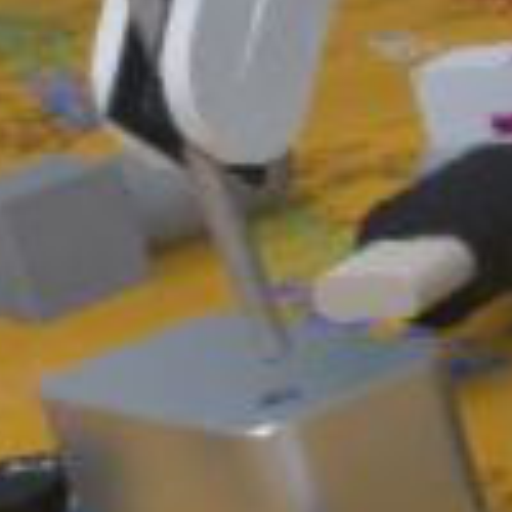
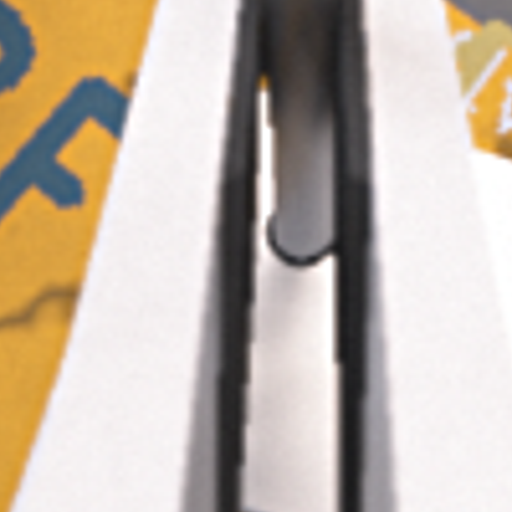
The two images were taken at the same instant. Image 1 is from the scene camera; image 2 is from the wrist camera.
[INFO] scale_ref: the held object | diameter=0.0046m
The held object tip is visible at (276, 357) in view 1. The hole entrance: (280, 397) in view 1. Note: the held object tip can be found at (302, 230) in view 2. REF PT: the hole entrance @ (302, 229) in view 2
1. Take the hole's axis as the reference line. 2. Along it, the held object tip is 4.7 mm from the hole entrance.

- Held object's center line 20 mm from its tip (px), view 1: (222, 207)
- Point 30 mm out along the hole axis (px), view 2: (307, 101)
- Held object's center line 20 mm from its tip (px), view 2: (301, 132)
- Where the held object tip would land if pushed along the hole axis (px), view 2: (302, 247)
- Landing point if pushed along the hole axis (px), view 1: (287, 393)

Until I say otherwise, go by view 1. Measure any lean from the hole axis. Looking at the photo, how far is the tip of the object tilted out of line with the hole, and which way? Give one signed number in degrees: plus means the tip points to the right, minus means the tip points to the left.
2°

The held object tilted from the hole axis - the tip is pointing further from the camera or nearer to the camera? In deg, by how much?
3 degrees further

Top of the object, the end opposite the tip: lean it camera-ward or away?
Away

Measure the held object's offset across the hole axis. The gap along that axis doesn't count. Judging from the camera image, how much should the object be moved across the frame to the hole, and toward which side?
1.0 mm toward the left

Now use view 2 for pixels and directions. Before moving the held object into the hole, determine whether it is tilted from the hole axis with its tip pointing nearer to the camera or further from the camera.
Nearer
